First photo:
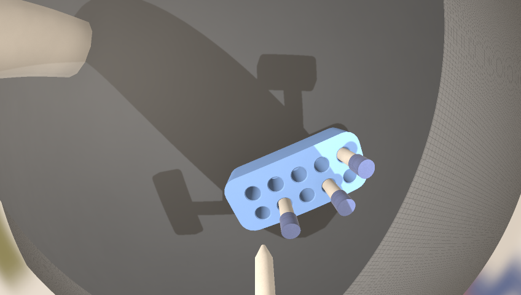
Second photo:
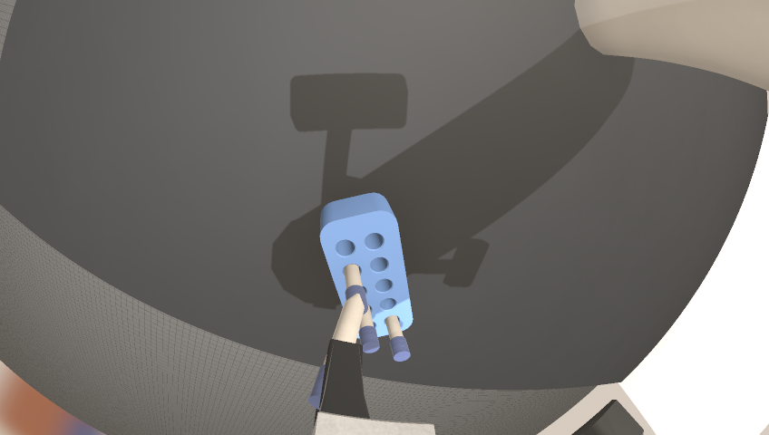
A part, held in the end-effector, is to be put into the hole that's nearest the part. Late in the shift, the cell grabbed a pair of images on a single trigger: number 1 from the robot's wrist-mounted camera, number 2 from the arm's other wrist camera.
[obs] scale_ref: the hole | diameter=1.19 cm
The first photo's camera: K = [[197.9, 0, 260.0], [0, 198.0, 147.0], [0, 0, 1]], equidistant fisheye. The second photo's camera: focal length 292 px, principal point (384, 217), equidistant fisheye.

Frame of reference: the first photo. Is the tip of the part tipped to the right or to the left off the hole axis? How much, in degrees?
left, 1.6°
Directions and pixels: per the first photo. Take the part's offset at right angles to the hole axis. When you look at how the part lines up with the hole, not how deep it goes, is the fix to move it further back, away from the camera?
Yes
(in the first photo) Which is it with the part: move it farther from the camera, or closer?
Move it farther from the camera, 3 mm.
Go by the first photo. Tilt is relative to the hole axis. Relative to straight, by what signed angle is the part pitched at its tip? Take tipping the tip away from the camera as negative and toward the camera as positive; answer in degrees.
+16.9°
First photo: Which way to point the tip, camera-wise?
Away from the camera.
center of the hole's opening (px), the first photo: (263, 213)
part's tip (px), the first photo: (263, 245)
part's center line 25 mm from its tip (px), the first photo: (264, 283)
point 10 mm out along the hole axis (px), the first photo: (263, 220)
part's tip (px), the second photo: (357, 295)
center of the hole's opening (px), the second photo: (345, 248)
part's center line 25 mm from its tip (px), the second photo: (347, 329)
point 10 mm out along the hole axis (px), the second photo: (346, 257)
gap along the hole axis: 44 mm
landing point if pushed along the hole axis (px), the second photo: (350, 249)
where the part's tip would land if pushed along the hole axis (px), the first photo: (263, 209)
